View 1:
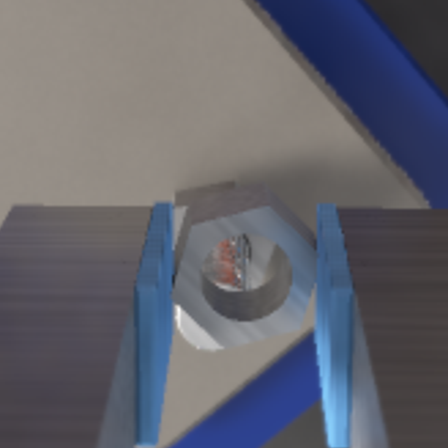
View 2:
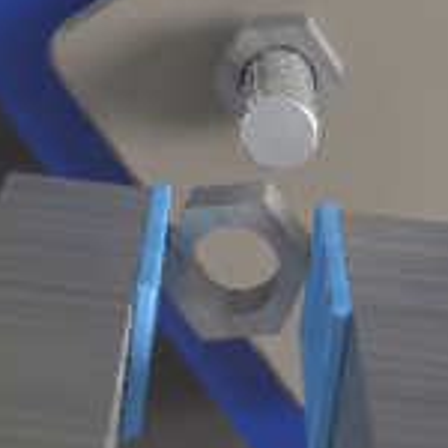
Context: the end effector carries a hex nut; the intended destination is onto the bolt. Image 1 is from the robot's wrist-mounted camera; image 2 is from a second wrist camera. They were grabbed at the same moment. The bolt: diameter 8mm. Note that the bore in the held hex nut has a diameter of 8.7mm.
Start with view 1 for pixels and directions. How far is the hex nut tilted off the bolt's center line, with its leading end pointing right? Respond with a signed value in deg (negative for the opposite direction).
-4
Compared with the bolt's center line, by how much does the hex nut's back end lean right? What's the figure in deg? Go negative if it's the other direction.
4
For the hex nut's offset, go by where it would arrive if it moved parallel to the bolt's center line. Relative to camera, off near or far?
Near
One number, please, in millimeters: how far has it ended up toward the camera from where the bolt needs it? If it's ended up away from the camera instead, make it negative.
+9.6 mm
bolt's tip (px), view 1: [213, 317]
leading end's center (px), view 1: [240, 249]
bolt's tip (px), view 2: [278, 135]
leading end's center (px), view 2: [239, 246]
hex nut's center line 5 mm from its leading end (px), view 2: [234, 264]
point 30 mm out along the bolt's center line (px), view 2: [280, 252]
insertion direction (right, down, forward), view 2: [0.03, -0.21, 0.98]
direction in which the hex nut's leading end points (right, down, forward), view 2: [0.09, -0.16, 0.98]
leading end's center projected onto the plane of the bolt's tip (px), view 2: [240, 222]
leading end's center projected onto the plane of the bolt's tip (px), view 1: [239, 228]
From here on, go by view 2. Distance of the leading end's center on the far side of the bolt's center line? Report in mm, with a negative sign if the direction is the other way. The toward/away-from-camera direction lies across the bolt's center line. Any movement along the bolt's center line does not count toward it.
9.3
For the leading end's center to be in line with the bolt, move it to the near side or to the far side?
near side
